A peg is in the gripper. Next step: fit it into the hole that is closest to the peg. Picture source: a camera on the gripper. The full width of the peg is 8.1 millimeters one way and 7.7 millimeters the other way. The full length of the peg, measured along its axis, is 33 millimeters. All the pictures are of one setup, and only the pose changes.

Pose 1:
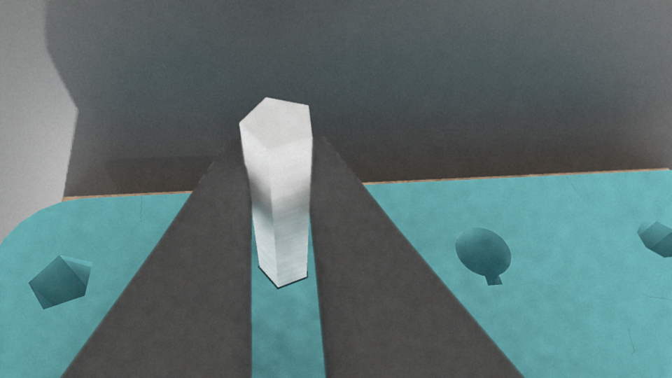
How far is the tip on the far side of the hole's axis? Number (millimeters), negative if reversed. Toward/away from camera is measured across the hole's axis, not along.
0.0

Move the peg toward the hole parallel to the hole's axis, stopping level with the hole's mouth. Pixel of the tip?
(285, 264)

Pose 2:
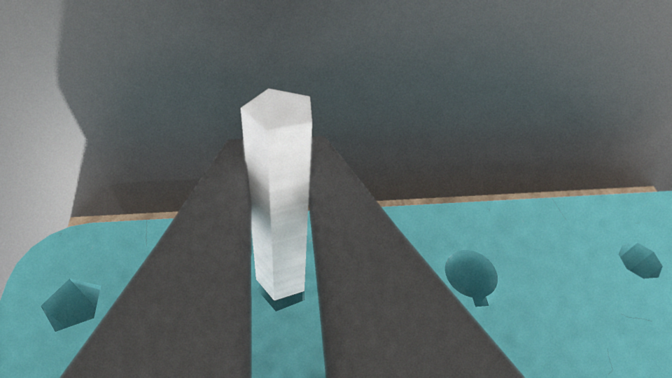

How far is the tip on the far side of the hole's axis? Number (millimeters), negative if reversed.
-1.8

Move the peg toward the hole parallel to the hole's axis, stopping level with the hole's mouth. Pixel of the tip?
(283, 296)

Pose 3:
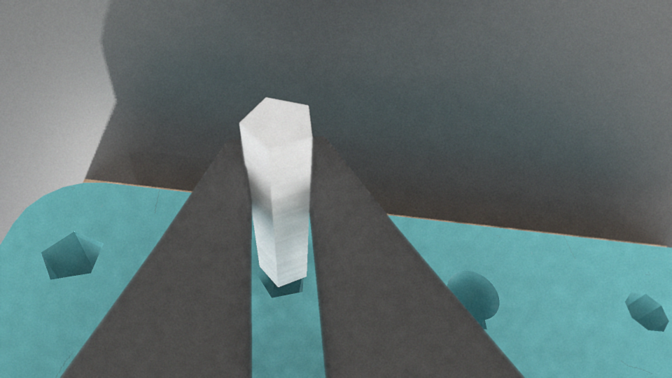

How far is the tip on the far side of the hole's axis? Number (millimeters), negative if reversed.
-0.2

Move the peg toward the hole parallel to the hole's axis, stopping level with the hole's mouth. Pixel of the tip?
(283, 277)

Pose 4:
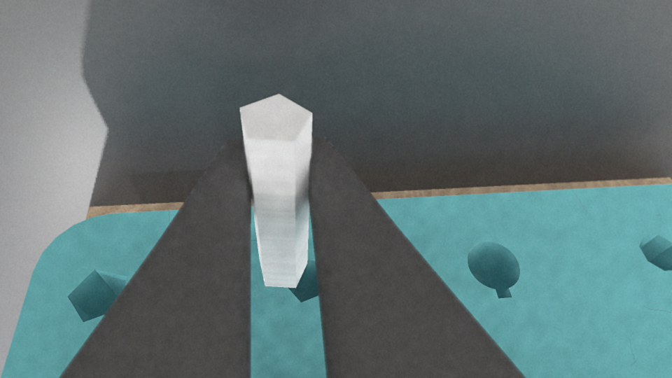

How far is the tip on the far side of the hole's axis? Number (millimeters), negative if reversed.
-0.6

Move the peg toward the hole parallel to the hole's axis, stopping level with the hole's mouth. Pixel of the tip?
(283, 282)

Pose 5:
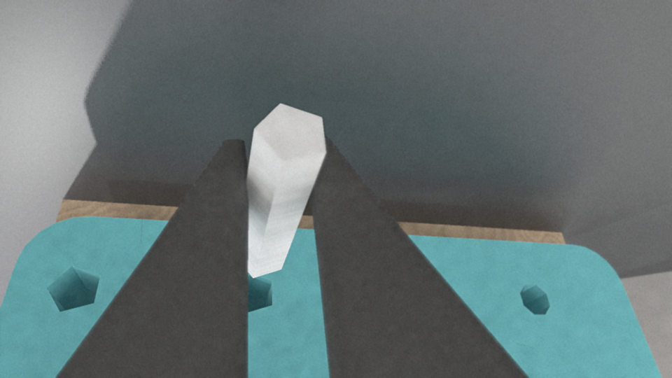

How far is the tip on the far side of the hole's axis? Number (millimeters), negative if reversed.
-2.0

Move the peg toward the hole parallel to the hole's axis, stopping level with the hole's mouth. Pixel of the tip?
(249, 300)

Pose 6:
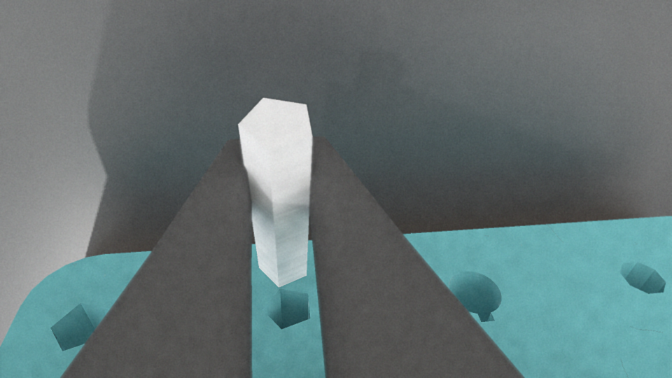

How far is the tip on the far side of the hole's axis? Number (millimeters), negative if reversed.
+1.6

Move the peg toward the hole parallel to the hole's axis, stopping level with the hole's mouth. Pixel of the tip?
(286, 300)

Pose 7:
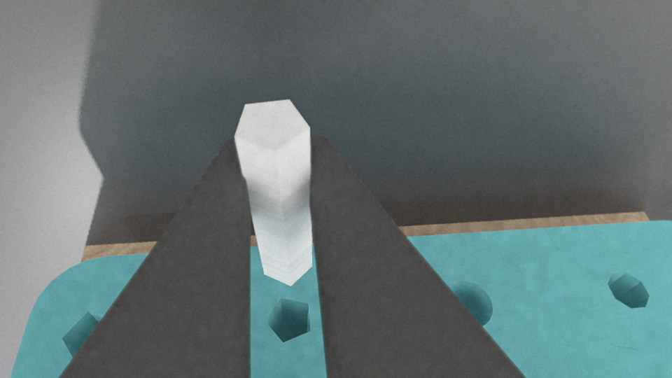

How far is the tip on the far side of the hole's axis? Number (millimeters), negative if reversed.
+4.2

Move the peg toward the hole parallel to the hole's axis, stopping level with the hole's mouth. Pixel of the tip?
(288, 298)

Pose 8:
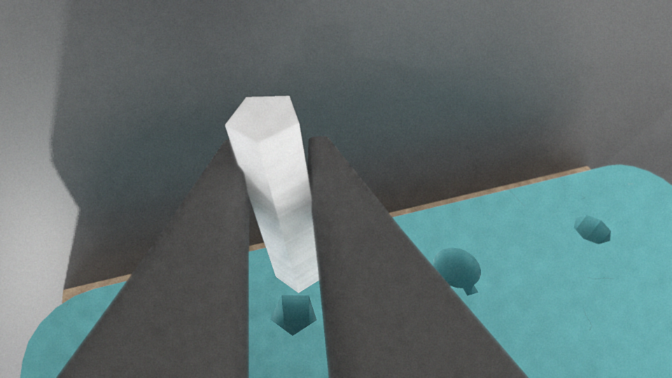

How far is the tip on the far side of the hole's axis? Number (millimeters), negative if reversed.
+0.1

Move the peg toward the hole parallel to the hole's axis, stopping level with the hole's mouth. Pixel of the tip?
(301, 311)
